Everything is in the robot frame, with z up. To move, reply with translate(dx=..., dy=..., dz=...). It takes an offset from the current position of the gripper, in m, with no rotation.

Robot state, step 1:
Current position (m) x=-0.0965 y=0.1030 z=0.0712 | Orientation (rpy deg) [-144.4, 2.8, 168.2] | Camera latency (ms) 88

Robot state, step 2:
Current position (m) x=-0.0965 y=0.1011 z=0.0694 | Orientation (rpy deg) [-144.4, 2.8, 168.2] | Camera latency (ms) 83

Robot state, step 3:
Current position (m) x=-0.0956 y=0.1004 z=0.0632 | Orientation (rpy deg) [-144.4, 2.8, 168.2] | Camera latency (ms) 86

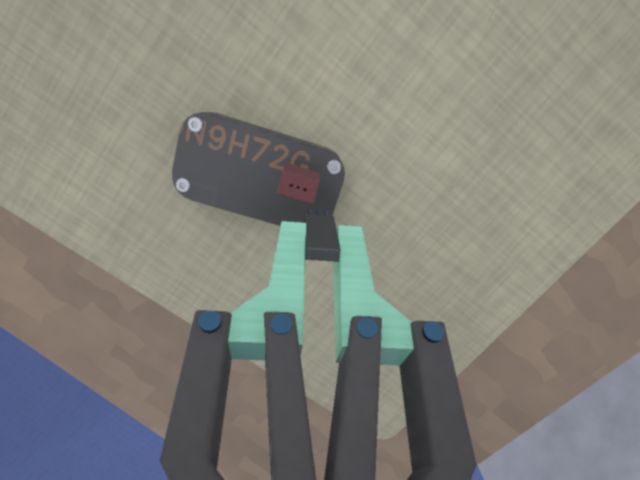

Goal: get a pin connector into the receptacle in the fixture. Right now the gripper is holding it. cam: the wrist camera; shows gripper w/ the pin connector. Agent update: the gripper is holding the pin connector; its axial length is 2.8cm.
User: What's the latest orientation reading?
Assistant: [-144.4, 2.8, 168.2]

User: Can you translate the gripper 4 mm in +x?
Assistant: translate(dx=0.0040, dy=0.0000, dz=0.0000)
